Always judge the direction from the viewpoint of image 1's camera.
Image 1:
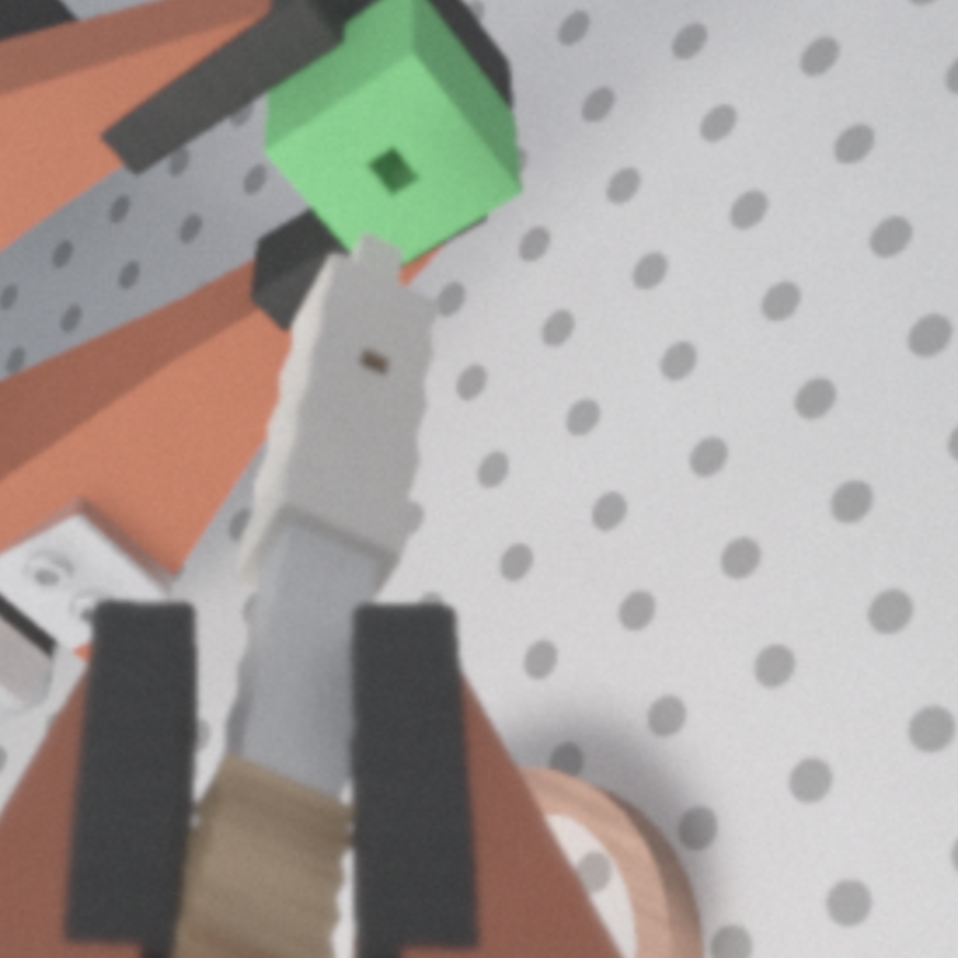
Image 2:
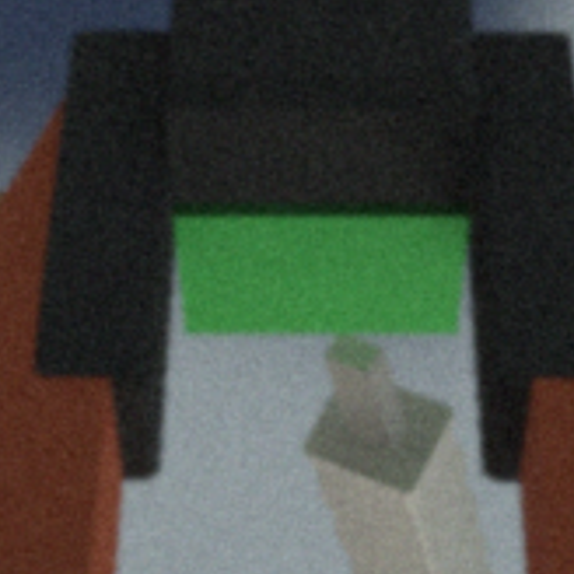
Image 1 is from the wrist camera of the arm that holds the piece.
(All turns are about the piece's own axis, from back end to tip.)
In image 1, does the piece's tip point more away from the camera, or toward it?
Away
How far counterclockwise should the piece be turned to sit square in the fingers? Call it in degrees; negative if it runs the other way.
25
